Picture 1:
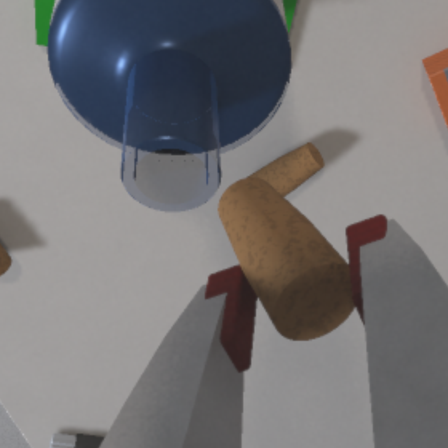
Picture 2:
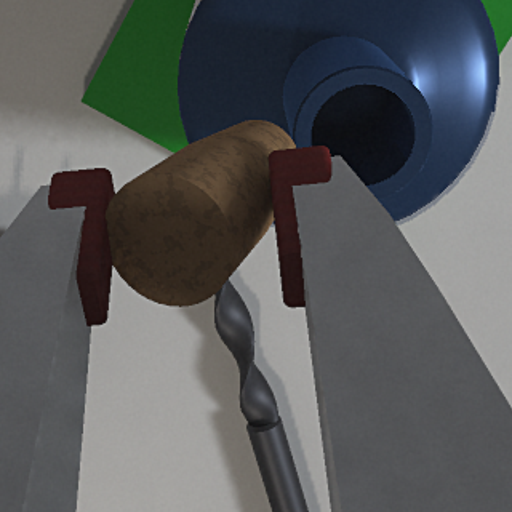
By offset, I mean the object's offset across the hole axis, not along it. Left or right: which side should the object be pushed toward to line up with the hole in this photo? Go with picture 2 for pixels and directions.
right
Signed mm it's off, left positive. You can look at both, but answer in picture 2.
16.7 mm
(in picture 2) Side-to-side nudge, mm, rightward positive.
16.7 mm
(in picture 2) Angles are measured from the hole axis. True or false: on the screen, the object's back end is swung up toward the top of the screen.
False
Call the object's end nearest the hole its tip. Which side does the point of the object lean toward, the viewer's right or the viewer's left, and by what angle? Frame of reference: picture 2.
The viewer's right, 20.3°
